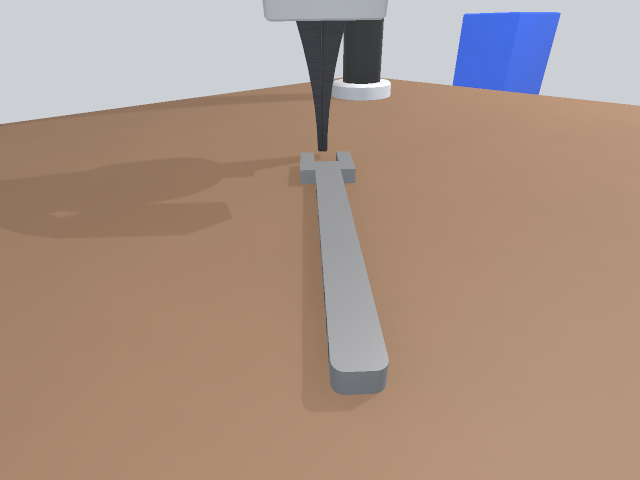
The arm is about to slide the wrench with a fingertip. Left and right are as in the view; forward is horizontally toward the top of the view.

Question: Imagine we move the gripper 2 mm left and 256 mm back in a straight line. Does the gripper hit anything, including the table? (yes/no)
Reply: yes
